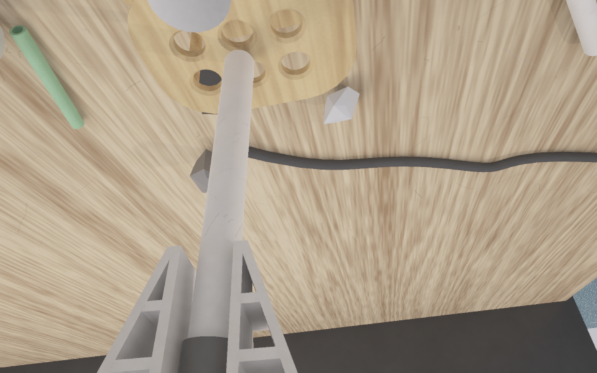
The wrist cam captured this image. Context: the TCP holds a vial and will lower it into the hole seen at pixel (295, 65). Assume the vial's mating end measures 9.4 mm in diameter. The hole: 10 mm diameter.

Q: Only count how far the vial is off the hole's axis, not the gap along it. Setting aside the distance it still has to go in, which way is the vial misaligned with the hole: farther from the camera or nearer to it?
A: Nearer

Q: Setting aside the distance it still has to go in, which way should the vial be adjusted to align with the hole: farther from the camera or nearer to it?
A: Farther

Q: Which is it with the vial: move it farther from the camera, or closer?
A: Move it farther from the camera, 5.5 mm.

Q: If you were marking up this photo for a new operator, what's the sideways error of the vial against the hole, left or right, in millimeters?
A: Left, 18.3 mm

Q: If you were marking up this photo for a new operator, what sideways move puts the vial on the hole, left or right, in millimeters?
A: Right, 18.3 mm

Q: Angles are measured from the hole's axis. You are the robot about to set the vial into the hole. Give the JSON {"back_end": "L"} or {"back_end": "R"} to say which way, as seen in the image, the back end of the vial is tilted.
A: {"back_end": "L"}

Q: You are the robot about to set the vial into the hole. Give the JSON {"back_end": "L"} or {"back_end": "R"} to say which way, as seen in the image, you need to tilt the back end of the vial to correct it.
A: {"back_end": "R"}
